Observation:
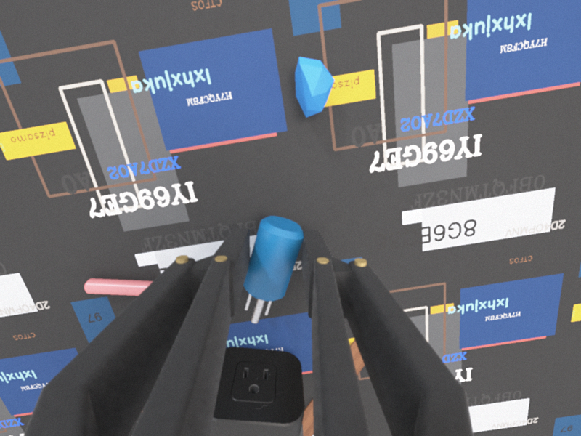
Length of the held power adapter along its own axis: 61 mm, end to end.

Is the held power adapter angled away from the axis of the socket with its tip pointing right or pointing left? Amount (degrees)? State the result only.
Left, 9.4°

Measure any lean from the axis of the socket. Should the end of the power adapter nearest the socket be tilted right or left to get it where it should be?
right

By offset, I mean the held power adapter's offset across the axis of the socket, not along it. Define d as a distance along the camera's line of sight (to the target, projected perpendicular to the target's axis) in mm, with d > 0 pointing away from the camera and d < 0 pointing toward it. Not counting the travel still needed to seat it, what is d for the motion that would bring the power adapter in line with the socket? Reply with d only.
-9

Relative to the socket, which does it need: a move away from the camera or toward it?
toward

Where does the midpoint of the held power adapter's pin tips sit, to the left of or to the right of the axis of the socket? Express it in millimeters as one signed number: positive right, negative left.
-4

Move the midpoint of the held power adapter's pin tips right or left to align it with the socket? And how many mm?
Right, 4 mm

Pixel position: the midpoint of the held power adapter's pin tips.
(255, 315)

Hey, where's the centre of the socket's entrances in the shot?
(255, 380)

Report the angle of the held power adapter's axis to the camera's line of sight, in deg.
54.1°

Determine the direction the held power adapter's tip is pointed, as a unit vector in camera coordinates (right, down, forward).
[-0.29, 0.92, 0.26]

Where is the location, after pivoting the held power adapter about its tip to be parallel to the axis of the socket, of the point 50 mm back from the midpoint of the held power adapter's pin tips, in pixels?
(264, 238)

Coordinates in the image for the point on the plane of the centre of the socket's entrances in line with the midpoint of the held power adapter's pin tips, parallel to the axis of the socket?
(249, 368)
